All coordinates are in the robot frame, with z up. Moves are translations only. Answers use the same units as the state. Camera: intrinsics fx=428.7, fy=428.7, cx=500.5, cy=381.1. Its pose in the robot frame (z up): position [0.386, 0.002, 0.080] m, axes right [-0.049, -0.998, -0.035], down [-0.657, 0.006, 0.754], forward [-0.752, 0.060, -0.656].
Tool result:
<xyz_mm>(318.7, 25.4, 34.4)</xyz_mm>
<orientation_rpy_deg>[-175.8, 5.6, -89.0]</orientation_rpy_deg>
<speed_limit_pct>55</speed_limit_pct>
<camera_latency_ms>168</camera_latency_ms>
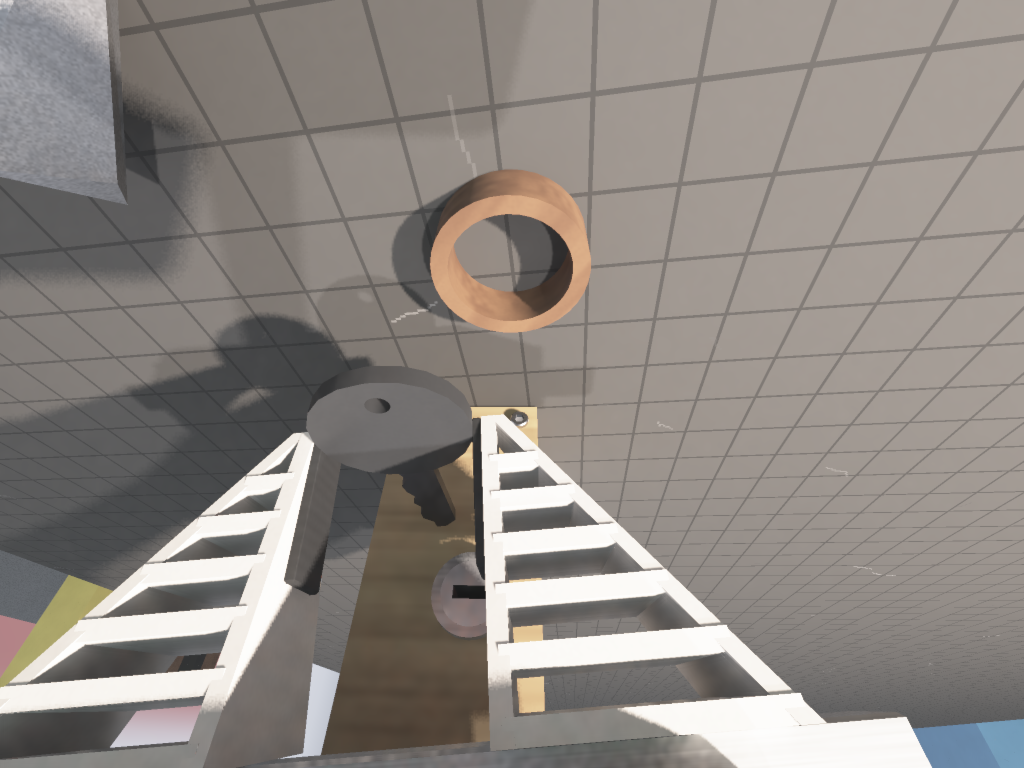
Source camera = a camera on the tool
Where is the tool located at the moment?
(318.7, 25.4, 34.4)
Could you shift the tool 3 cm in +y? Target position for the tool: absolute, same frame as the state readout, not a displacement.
(318.7, 55.4, 34.4)
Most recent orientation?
[-175.8, 5.6, -89.0]
